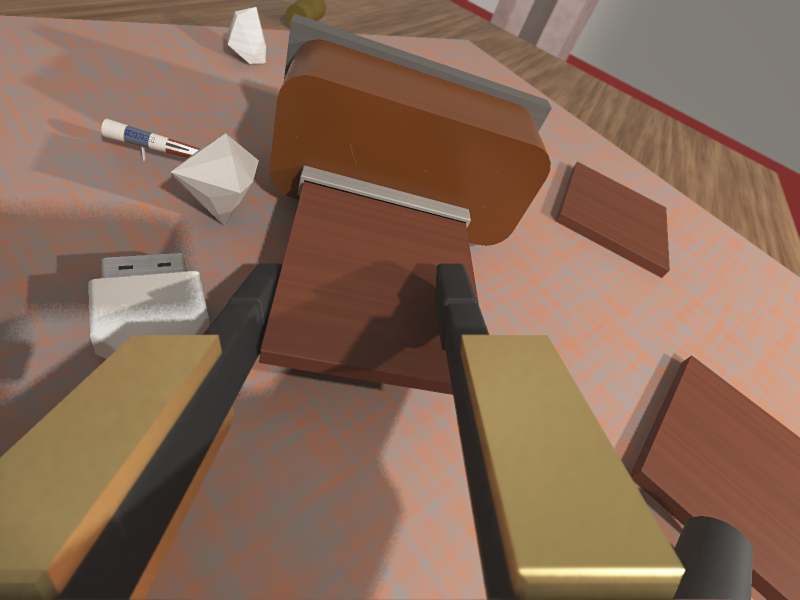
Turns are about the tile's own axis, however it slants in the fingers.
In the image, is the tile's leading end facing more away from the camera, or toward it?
Away
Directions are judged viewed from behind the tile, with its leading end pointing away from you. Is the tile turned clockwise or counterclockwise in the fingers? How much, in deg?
18 degrees clockwise
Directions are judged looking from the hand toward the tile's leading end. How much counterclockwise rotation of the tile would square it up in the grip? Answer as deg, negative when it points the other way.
18
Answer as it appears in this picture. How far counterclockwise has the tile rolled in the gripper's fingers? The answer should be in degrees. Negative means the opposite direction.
-18
